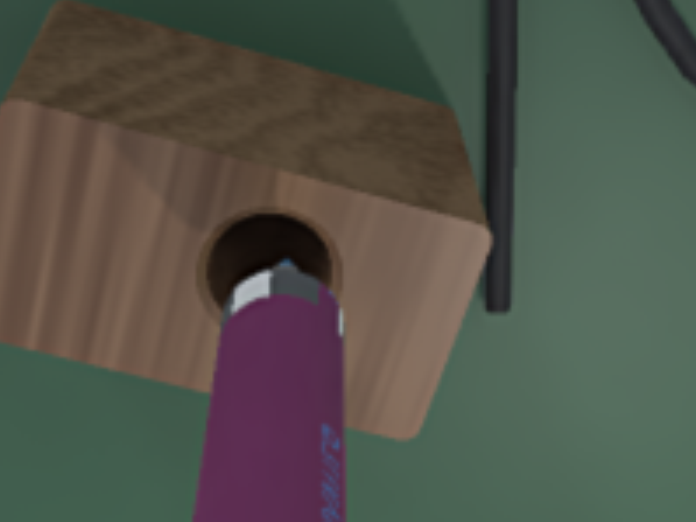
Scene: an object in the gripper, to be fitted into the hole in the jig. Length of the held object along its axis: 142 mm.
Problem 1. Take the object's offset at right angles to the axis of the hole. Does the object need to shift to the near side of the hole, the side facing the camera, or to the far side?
far

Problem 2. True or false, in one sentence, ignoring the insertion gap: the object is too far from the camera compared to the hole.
False, it is not too far from the camera.

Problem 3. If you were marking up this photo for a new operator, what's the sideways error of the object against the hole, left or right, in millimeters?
Right, 3 mm

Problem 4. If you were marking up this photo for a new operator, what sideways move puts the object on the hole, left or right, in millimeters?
Left, 3 mm

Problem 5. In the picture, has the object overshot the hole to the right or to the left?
It has overshot to the right.
